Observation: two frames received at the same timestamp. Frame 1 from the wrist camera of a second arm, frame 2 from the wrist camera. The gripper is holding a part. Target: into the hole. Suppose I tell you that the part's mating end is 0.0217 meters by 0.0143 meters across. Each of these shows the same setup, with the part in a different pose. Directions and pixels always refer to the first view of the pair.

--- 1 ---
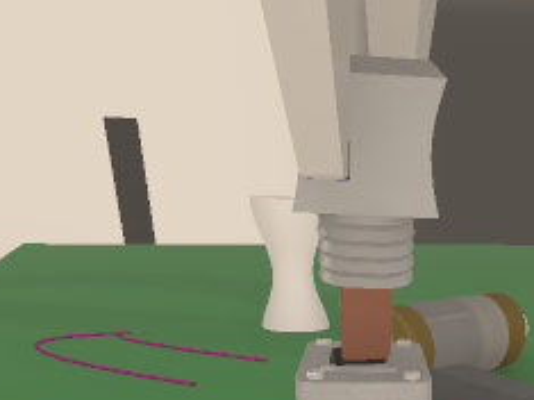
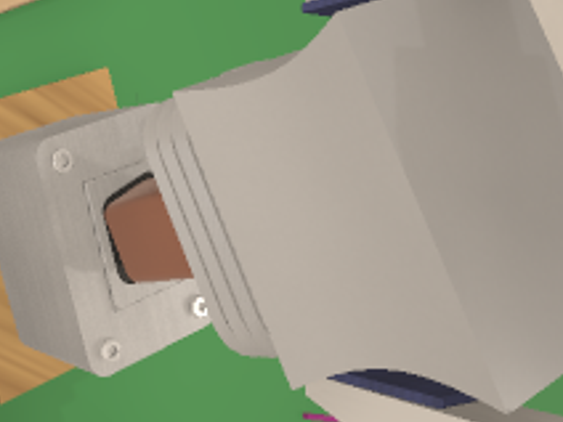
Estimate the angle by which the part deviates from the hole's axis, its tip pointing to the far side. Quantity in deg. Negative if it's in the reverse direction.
12

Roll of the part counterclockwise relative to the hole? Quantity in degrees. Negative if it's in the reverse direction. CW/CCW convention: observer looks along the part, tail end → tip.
0

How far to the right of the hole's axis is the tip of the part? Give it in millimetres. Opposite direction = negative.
2

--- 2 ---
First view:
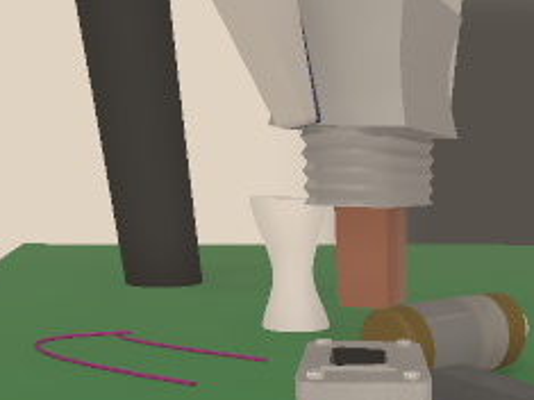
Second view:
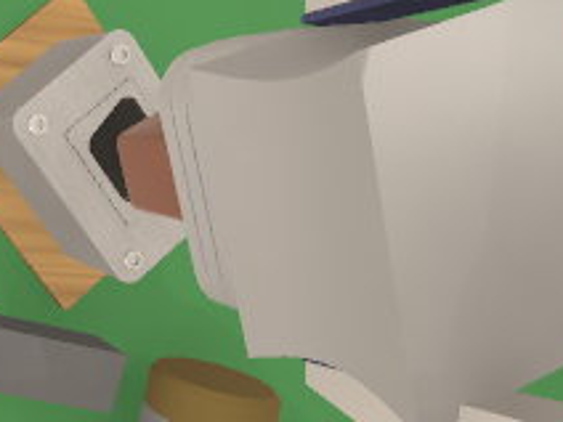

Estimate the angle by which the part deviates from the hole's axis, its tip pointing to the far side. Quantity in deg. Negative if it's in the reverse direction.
0

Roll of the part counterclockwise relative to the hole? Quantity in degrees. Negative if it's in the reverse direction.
-22

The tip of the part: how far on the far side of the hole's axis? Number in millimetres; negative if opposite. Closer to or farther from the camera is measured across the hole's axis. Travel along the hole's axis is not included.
-2

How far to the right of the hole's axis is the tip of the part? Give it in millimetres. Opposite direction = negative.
5
